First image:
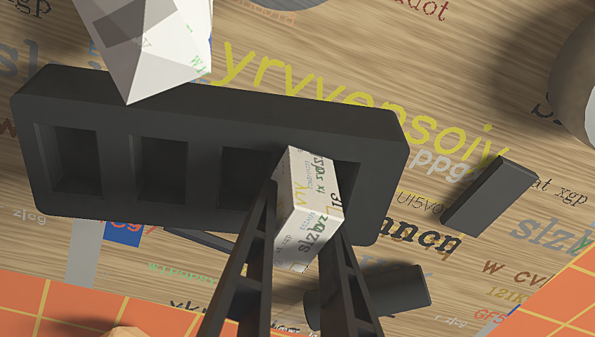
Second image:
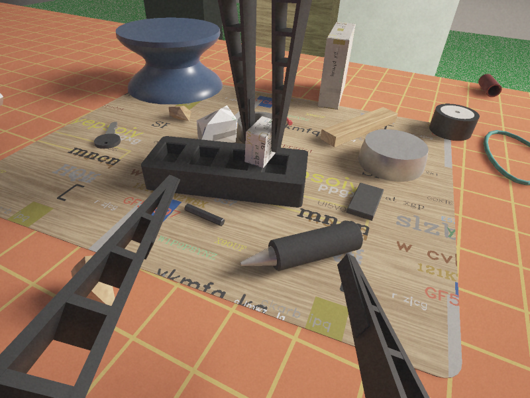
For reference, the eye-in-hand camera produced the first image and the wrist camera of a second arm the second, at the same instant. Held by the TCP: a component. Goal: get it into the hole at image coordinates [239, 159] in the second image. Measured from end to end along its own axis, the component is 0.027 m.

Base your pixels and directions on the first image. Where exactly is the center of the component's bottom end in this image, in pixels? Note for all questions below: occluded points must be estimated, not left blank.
(293, 179)

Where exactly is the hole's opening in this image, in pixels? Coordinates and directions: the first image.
(244, 183)

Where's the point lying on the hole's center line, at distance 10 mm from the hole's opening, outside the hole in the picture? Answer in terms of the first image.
(242, 203)

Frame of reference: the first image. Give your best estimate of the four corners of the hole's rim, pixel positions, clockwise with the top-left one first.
(222, 147), (273, 153), (264, 215), (217, 210)

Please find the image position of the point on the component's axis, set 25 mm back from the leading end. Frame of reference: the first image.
(298, 238)

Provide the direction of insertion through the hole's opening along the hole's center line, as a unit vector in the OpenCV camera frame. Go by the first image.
[-0.02, -0.60, 0.80]

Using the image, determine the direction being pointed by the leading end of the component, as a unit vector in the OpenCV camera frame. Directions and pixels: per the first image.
[-0.07, -0.65, 0.76]

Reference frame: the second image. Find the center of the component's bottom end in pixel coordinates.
(261, 156)

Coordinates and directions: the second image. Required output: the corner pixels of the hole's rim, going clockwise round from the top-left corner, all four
(232, 149), (253, 151), (247, 169), (225, 167)

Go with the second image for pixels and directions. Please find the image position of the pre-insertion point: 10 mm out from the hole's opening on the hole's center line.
(239, 147)

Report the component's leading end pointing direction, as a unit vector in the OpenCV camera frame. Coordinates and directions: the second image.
[-0.08, 0.74, 0.67]

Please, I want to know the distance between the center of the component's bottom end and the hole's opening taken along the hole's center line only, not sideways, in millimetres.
1 mm

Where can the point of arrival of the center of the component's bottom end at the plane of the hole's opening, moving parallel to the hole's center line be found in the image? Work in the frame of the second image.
(261, 158)

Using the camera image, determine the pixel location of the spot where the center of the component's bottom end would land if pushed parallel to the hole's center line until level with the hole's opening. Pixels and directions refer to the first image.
(293, 177)

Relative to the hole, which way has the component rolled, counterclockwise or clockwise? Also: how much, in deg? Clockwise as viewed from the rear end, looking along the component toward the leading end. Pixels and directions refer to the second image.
clockwise, 16 deg

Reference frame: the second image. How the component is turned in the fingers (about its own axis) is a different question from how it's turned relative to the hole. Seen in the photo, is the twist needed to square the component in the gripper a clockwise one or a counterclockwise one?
It's a clockwise twist.

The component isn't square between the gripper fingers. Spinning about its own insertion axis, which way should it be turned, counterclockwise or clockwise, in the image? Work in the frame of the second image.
clockwise

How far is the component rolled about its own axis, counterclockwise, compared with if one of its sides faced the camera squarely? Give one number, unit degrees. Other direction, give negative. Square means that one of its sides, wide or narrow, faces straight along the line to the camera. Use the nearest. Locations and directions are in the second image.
-22

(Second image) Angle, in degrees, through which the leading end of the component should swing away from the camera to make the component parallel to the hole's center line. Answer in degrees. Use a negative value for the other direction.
-4

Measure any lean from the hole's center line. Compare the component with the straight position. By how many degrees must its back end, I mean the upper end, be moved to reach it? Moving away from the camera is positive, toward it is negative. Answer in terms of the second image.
+4°

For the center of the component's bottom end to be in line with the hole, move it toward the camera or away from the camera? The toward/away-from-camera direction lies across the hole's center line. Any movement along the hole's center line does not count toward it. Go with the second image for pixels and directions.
toward

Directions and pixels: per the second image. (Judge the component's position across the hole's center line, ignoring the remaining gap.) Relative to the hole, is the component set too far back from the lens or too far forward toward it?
Too far back from the lens, 2 mm.

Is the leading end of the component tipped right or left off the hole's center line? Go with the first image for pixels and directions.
left

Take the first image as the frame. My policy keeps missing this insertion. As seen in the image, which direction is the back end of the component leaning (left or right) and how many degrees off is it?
Right, 3 degrees
